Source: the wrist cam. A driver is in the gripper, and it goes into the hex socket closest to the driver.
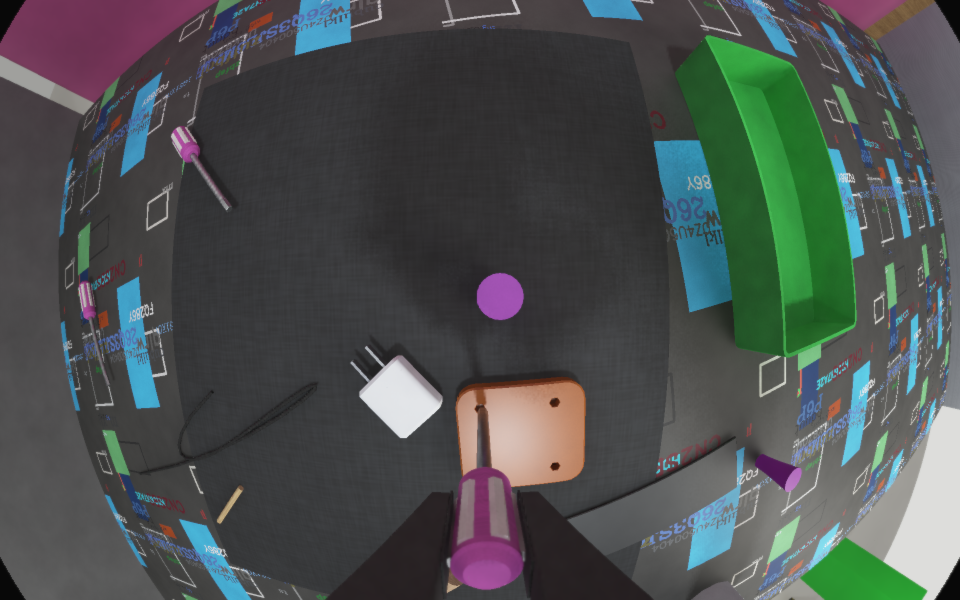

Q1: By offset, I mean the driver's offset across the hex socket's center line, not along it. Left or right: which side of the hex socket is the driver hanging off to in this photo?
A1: right

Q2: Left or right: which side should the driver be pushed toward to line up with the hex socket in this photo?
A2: left

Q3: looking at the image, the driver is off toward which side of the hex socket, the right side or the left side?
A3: the right side
